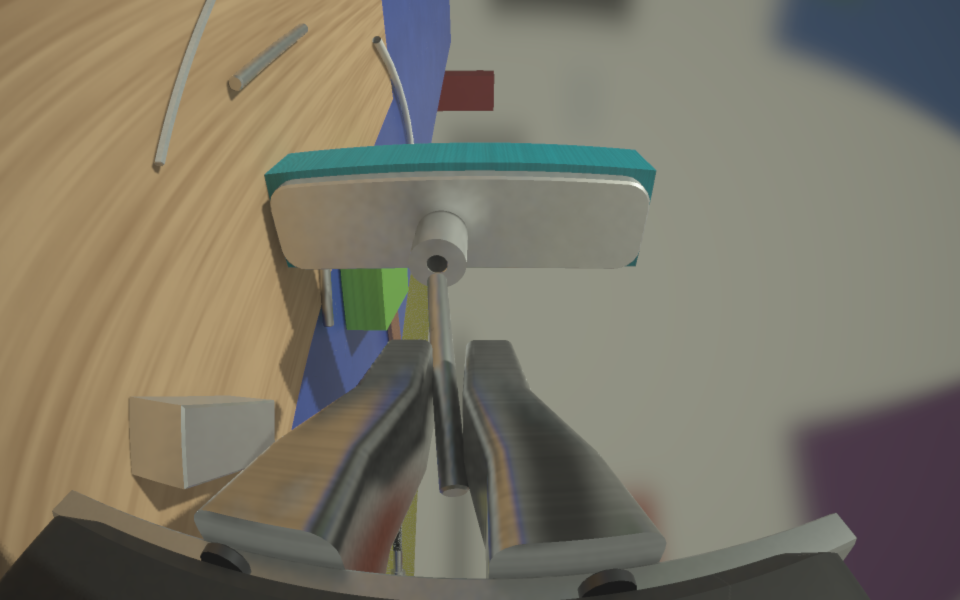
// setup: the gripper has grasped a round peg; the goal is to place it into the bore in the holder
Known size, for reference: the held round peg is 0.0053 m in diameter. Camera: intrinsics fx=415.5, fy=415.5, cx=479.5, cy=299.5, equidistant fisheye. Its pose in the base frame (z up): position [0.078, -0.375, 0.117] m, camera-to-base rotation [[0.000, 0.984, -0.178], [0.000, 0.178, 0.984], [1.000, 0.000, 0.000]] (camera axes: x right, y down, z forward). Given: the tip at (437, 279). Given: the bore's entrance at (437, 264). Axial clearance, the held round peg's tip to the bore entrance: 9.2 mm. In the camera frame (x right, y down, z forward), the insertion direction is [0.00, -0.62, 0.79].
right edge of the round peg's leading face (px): (444, 280)
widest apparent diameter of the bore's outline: 21 px
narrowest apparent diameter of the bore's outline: 17 px
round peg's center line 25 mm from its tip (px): (442, 351)
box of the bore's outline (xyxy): [426, 255, 447, 272]
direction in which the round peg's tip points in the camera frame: [-0.12, -0.68, 0.73]
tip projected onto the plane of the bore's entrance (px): (439, 261)
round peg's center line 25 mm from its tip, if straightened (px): (427, 345)
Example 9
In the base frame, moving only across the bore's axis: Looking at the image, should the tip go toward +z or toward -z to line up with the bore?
-z
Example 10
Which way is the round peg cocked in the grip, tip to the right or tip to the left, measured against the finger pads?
left
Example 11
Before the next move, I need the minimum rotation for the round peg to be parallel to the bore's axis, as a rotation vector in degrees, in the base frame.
[5, 5, -5]
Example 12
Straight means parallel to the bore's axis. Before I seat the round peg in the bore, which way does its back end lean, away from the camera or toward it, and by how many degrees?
Away from the camera, by 3 degrees.
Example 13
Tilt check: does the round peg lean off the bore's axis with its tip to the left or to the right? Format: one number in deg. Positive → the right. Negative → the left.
-8
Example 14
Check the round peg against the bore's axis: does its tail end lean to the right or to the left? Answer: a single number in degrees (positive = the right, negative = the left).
+8
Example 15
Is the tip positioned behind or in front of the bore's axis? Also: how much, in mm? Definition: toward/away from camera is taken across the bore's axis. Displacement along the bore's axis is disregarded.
1.2 mm in front
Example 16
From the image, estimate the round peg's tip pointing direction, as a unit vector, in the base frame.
[-0.79, 0.60, -0.12]
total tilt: 8°
